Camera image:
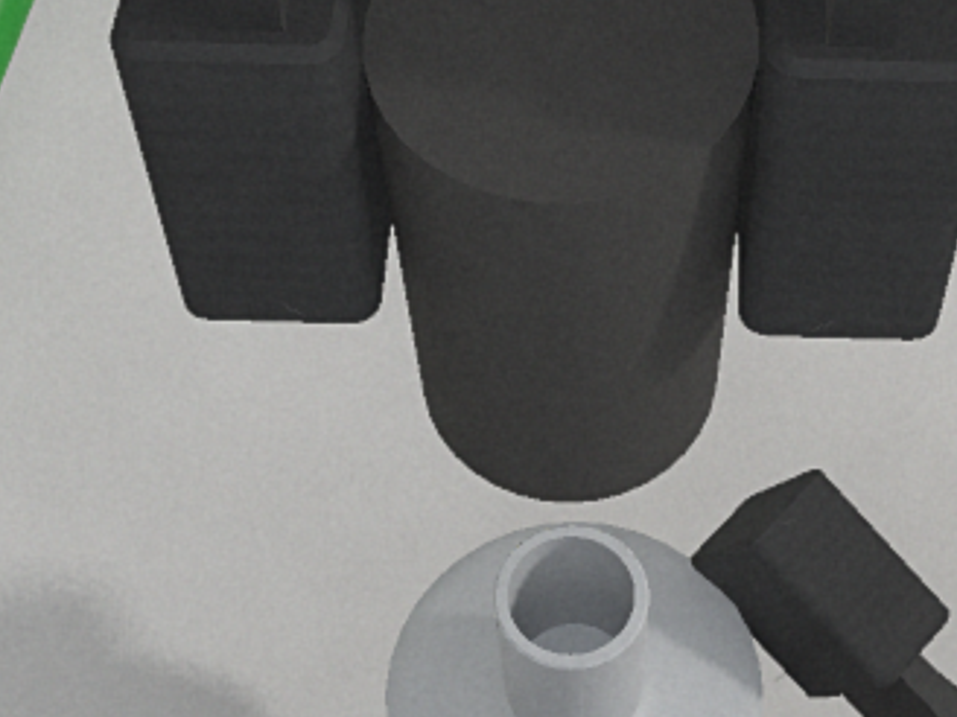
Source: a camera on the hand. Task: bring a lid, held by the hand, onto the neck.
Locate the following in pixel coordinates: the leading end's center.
[569, 372]
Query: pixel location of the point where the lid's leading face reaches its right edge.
[716, 368]
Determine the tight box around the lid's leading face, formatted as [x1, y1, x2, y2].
[422, 248, 716, 505]
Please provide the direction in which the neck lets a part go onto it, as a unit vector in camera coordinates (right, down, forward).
[0.00, 0.39, 0.92]
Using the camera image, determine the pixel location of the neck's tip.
[571, 594]
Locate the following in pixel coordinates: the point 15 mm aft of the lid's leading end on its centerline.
[565, 215]
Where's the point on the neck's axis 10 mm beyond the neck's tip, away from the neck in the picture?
[569, 536]
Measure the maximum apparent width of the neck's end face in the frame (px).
156
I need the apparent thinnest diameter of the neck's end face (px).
144
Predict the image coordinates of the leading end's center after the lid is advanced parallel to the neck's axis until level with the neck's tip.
[574, 566]
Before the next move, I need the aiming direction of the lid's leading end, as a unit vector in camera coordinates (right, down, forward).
[0.00, 0.39, 0.92]
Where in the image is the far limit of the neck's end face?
[568, 524]
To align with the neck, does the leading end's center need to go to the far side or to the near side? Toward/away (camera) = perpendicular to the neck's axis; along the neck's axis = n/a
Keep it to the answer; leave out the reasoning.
Near side
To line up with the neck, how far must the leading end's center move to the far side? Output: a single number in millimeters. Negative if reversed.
-2.1
